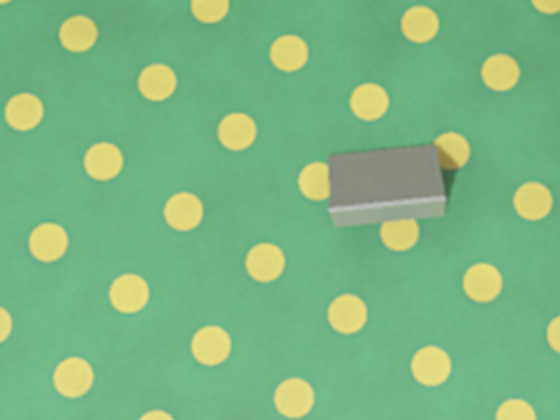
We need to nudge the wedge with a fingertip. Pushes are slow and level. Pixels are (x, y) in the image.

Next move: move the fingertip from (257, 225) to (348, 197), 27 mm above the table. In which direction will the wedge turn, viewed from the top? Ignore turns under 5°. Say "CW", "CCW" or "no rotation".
no rotation

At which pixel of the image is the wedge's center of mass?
(386, 190)

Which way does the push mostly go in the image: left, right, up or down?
right
